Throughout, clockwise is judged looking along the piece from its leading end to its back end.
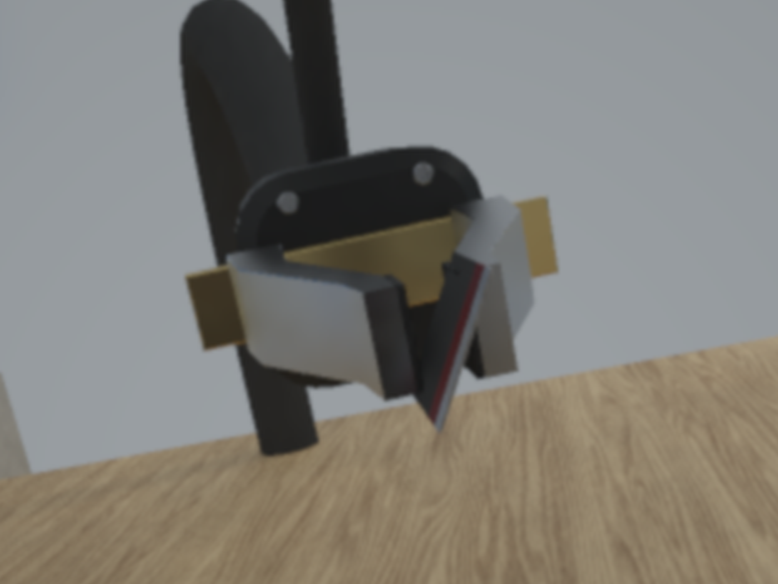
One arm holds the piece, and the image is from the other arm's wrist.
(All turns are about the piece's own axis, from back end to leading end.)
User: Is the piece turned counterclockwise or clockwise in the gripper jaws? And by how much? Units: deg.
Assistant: Clockwise, 28°
